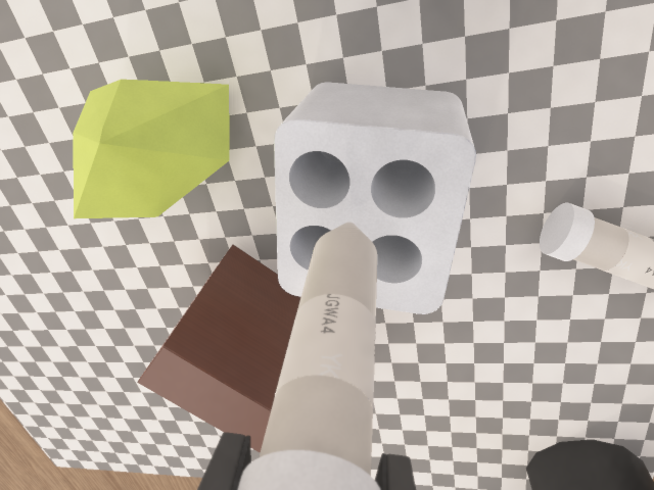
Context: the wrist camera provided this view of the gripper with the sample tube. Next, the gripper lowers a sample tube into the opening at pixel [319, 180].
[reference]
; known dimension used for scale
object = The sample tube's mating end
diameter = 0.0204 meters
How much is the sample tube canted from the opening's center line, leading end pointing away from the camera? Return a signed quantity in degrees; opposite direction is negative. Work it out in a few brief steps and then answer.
Leading end at [349, 228]
50 mm back along its center line: [335, 323]
If it were straight, that would be at [322, 324]
The difference has a component of 4.9 px nearer to the camera
At about 2.88 px/mm, that's 4.9 / 2.88 = 1.7 mm
Its back end leans asin(1.7 / 50) = 2° that way, so its leading end points further from the camera
=> +2
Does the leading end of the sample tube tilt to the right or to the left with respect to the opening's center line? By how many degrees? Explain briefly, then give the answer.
Leading end at [349, 228]
50 mm back along its center line: [335, 323]
If it were straight, that would be at [322, 324]
The difference has a component of 12.0 px to the right
At about 3.89 px/mm, that's 12.0 / 3.89 = 3.1 mm
Its back end leans asin(3.1 / 50) = 4° that way, so its leading end points to the left
=> 4 degrees left
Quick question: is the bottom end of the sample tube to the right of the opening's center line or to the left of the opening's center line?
right
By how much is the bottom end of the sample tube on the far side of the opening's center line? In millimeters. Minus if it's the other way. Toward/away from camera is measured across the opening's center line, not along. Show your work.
Leading end at [349, 228], opening at [319, 180]
Gap along the axis ≈ 8.3 mm
Pushed straight in, it lands at [352, 217]
Its miss has a component of 22.6 px further from the camera
Scale that way ≈ 2.46 px/mm
Offset = 22.6 / 2.46 = 9.2 mm
=> +9.2
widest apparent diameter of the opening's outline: 62 px
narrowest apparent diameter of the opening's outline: 56 px
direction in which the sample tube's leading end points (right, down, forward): [0.11, -0.52, 0.85]
